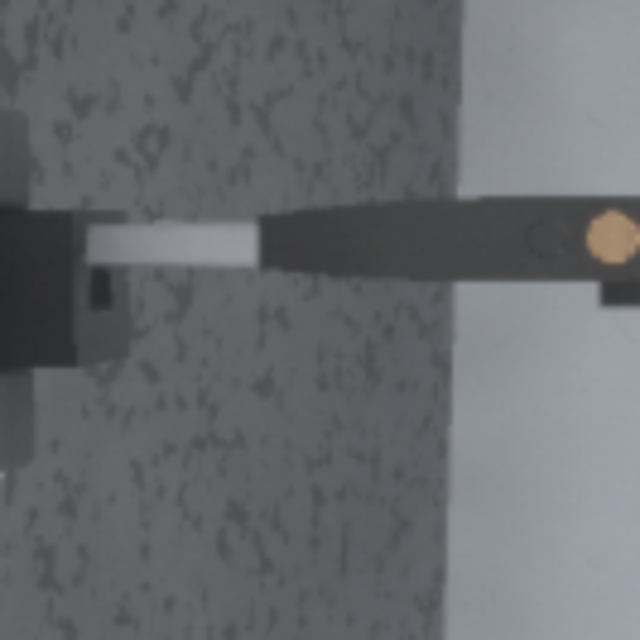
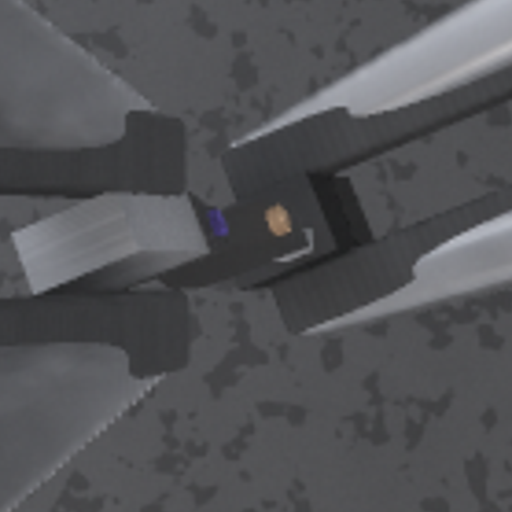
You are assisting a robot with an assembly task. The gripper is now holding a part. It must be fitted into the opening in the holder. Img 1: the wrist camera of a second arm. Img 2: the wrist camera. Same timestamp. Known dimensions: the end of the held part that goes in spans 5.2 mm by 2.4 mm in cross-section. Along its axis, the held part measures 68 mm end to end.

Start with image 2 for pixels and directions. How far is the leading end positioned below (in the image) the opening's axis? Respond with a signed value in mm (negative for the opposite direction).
1.6
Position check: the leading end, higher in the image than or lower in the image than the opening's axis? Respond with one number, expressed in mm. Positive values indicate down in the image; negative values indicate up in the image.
1.6
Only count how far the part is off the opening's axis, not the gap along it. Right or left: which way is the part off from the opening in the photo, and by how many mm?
Right, 2.6 mm
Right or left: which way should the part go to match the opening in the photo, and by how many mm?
Left, 2.6 mm
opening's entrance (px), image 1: (102, 286)
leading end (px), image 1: (96, 244)
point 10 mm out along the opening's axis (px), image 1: (270, 283)
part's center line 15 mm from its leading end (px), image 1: (353, 242)
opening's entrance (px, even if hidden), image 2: (271, 231)
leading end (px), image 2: (294, 246)
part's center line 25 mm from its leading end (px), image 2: (232, 245)
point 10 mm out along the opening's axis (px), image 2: (248, 231)
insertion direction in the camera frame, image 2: [0.31, 0.02, 0.95]
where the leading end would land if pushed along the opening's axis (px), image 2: (295, 246)
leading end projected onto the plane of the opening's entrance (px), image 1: (93, 244)
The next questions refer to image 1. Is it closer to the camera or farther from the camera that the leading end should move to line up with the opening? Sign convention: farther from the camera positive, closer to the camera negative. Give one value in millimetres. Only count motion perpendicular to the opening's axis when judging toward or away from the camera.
1.8
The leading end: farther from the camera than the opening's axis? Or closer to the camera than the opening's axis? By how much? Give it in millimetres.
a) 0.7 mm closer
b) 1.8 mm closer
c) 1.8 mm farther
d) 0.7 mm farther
b
